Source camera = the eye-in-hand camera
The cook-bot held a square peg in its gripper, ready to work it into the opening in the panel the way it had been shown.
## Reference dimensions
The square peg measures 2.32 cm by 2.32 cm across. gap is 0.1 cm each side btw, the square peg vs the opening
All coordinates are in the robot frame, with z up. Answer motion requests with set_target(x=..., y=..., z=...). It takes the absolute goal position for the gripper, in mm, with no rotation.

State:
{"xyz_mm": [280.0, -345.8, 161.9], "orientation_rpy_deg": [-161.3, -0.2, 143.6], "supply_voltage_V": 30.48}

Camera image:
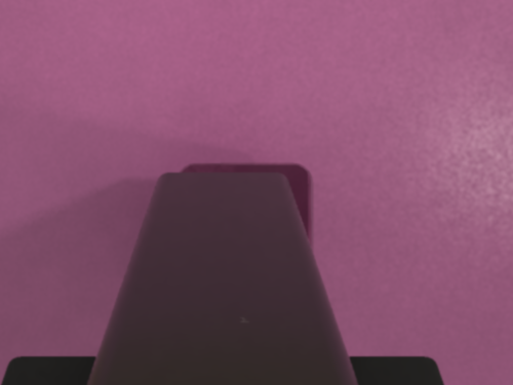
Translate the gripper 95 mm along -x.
set_target(x=185.0, y=-345.8, z=161.9)
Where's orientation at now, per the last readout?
[-161.3, -0.2, 143.6]
